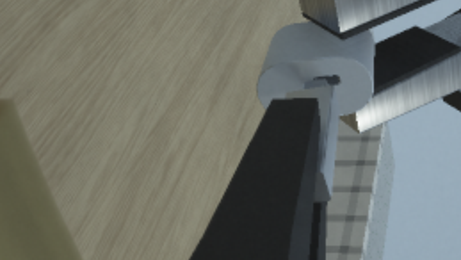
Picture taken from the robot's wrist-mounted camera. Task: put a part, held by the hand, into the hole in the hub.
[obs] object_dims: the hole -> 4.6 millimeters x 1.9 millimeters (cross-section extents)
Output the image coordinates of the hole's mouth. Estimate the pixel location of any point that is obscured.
(326, 81)

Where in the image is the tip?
(316, 83)

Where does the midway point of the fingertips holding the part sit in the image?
(301, 136)

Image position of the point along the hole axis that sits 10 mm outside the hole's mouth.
(322, 112)

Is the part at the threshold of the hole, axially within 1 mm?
yes

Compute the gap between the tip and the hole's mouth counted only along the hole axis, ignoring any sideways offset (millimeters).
0.1

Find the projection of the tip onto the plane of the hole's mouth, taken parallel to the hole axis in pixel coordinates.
(316, 83)

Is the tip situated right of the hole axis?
no

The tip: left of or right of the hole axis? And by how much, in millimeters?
1.8 mm left

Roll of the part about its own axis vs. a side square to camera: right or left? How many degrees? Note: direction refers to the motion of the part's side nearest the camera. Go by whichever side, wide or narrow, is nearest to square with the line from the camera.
22.2° left

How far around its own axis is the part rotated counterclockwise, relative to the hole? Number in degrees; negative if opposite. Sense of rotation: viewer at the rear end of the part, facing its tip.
+2.8
